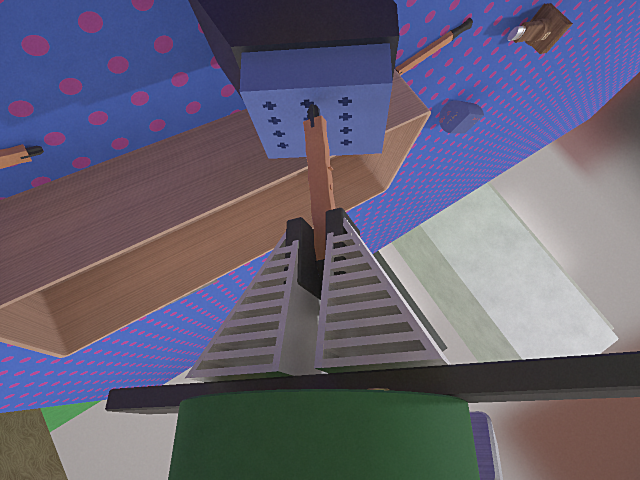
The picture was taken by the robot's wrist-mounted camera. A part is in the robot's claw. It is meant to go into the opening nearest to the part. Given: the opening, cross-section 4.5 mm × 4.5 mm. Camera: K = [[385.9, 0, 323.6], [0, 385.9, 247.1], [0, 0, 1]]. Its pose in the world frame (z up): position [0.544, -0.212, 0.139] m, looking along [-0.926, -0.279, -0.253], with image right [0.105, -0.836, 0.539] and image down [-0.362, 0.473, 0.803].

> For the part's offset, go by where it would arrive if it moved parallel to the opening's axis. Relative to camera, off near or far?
Near
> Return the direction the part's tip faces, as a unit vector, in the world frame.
[0.12, -0.44, -0.89]
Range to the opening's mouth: 13.3 cm
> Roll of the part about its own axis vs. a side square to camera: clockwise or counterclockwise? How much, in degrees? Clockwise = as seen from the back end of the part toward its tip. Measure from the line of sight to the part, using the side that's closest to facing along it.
Unclear from this view: somewhere between 17 degrees counterclockwise and 48 degrees counterclockwise. I'd look again from closer, or from another side.
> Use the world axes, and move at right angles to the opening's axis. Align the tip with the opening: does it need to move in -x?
Yes
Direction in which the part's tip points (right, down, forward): [-0.09, -0.97, 0.24]
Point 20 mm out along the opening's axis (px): (307, 159)
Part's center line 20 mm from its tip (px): (318, 163)
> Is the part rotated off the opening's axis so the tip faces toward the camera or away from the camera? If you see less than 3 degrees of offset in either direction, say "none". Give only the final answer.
none
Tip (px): (313, 106)
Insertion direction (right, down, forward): [-0.01, -0.97, 0.26]
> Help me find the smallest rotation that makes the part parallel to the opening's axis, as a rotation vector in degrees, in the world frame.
[-5, 0, -1]
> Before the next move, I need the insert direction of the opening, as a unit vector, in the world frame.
[0.11, -0.52, -0.85]
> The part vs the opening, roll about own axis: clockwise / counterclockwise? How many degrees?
Unclear from this view: somewhere between 4 degrees clockwise and 28 degrees counterclockwise. I'd look again from closer, or from another side.
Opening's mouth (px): (307, 103)
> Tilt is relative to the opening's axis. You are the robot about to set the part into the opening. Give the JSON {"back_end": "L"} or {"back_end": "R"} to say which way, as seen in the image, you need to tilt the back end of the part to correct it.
{"back_end": "L"}
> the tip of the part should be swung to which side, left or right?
right
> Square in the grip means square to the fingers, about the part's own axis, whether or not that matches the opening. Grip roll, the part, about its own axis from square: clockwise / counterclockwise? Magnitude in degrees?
Can't tell exactly from this view: probably between 12 degrees clockwise and 19 degrees counterclockwise. I'd look again from closer, or from another side.
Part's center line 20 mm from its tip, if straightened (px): (313, 163)
